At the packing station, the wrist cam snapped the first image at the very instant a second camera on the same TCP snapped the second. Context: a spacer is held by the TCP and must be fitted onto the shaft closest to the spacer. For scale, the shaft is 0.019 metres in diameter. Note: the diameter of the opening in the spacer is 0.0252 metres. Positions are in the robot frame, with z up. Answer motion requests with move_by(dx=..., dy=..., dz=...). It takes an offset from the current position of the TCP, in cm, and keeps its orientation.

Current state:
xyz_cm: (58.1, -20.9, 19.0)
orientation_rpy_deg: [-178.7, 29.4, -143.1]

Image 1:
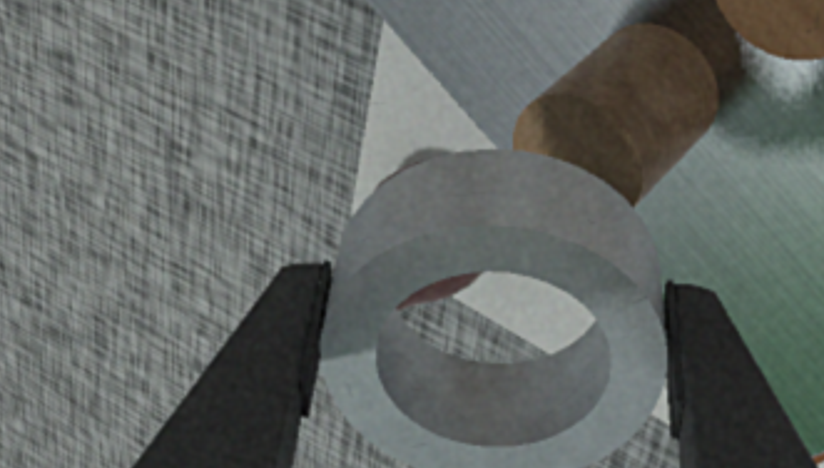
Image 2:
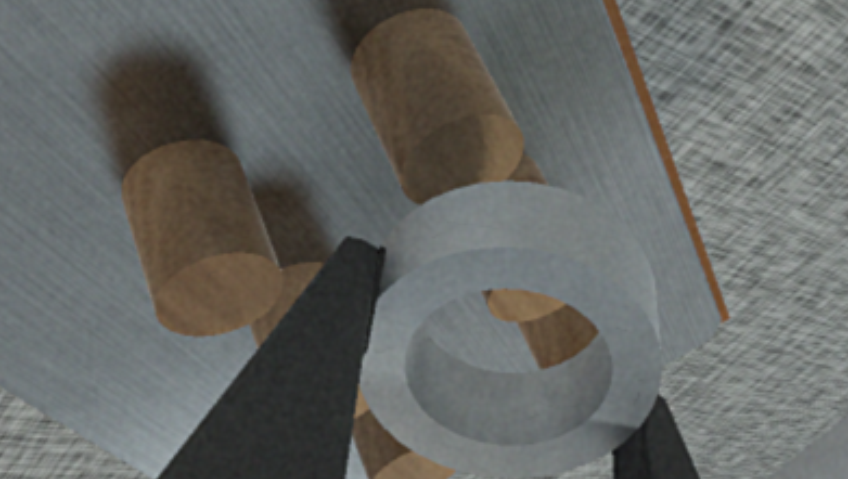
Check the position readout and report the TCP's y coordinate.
-20.9
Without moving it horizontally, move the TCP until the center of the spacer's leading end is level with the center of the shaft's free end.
move_by(dx=0.0, dy=0.0, dz=-2.6)
